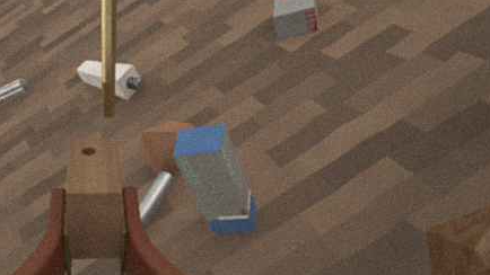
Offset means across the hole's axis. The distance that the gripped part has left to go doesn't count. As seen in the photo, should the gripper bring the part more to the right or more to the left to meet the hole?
It should bring it more to the left.

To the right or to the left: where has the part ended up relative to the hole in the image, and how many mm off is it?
To the right, 5.3 mm

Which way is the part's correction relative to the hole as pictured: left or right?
Left

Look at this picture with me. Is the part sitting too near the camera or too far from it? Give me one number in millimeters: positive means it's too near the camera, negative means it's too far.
+2.6 mm

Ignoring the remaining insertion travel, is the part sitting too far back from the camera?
No.
